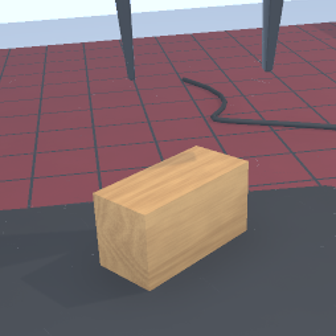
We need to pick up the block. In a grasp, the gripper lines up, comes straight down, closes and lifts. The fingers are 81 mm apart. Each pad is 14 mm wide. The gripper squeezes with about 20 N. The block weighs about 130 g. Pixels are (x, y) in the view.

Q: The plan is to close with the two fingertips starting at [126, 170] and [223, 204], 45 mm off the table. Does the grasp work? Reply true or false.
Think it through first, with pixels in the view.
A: Way in: clear.
The fingers overlap it by 6 mm from their tips.
Width at the pads: 43 mm
Once gripped, the pads press on it head-on.
Weight: about 130 g
Center of mass: [174, 212], 2 mm horizontally from the middle of where it's gripped
The pads can hold that.
Answer: true
